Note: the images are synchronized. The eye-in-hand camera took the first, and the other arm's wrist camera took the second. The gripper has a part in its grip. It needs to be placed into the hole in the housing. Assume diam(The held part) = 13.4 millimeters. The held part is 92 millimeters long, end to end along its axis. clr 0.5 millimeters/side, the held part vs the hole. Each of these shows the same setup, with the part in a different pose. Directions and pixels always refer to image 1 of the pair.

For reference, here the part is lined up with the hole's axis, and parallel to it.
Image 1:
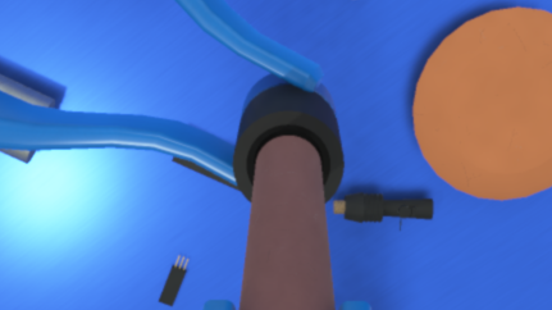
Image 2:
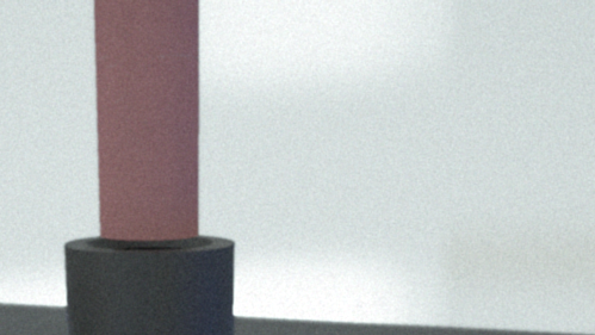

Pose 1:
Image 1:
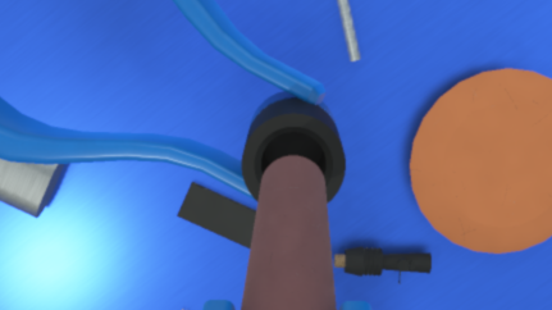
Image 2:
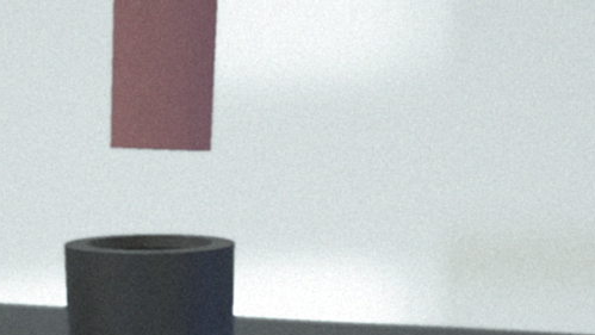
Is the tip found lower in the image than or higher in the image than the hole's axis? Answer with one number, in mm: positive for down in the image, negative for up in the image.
2
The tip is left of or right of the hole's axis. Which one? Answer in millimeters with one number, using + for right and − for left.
0
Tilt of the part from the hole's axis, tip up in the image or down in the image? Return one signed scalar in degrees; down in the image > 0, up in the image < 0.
-3
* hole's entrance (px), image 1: [293, 165]

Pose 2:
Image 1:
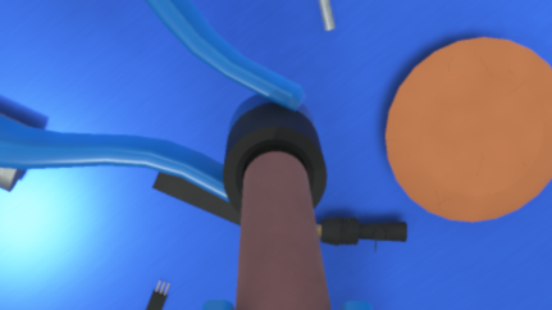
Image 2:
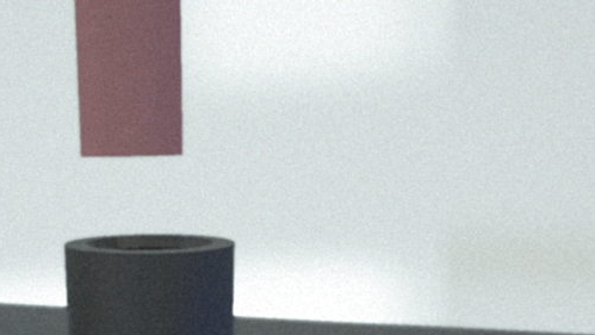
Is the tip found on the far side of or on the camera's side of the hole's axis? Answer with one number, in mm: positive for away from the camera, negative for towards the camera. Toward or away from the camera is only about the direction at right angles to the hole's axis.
-2
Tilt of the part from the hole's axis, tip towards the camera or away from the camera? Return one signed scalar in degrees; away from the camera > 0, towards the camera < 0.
1
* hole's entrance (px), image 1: [274, 177]

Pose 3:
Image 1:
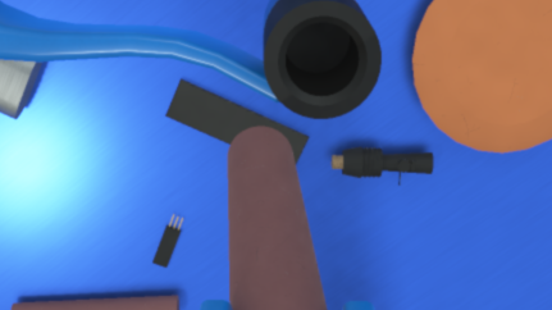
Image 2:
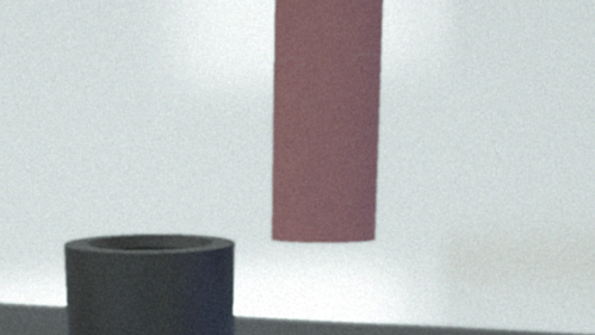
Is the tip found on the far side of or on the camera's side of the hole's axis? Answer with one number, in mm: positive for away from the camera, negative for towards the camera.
18
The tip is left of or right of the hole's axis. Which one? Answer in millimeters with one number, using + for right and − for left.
-14
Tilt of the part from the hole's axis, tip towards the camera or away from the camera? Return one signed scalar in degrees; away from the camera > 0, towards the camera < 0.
-1
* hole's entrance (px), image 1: [322, 61]
